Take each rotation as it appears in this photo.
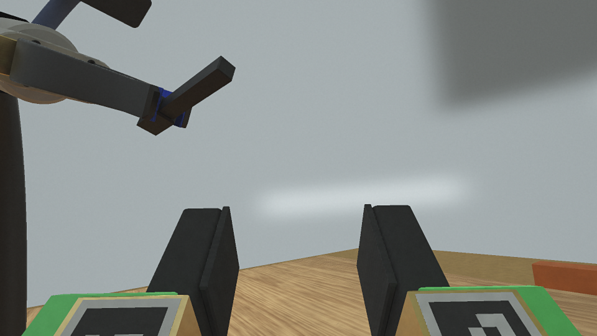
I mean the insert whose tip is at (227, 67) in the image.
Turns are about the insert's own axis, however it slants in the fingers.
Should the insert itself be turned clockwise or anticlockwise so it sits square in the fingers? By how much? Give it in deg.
Anticlockwise, 26°
